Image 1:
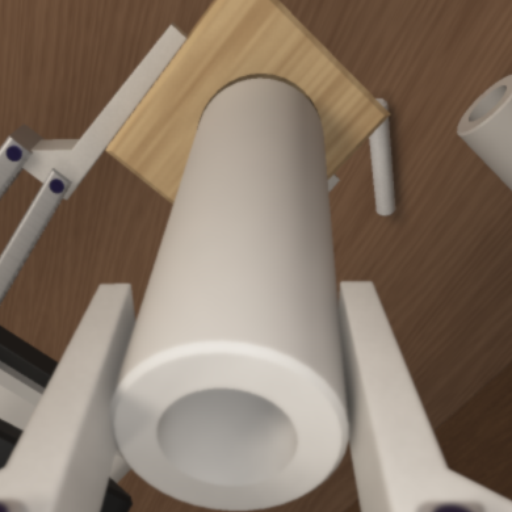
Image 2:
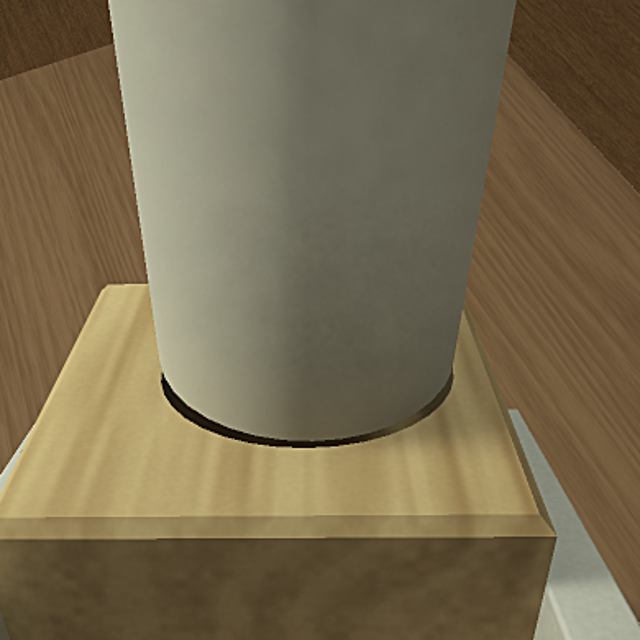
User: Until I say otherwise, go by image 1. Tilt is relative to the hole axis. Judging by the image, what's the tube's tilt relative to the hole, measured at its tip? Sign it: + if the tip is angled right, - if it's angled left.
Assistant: 5°
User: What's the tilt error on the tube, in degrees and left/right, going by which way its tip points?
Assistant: 5° right
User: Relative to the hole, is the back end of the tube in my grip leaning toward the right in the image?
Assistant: No
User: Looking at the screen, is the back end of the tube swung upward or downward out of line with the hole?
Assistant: downward
